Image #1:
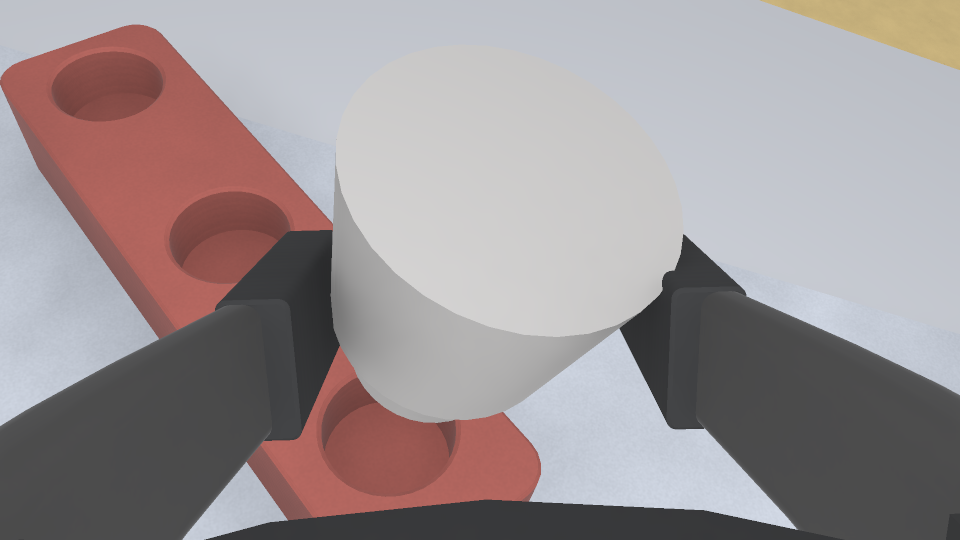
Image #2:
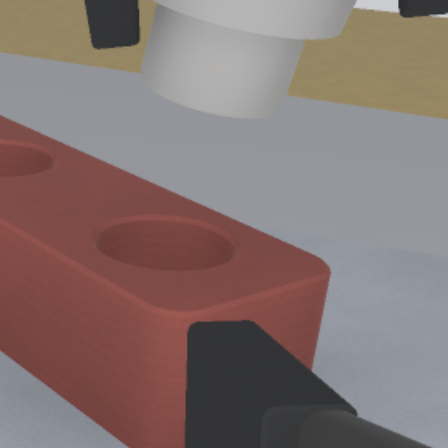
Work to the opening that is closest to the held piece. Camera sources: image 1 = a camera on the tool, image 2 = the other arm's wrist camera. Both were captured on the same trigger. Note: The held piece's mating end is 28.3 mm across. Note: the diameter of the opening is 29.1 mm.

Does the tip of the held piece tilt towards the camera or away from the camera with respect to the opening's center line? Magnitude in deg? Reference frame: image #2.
2° away
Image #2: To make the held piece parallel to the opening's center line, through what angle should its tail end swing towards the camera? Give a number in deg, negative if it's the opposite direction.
-2
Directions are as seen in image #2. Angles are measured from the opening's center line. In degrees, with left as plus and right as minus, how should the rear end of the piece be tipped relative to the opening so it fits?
+10°
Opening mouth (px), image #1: (389, 426)
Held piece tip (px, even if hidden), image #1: (425, 353)
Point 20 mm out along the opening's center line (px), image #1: (393, 382)
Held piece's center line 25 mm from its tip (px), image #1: (461, 284)
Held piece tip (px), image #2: (209, 91)
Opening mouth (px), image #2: (165, 240)
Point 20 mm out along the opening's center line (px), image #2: (175, 147)
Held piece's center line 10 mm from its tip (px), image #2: (224, 40)
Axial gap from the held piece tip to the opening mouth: 31 mm
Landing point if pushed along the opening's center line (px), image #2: (191, 242)
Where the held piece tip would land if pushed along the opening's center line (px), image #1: (415, 427)
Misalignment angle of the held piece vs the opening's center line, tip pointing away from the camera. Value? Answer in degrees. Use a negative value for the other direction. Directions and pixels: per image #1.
3
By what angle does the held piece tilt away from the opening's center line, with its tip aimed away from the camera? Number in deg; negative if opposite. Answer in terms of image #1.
3
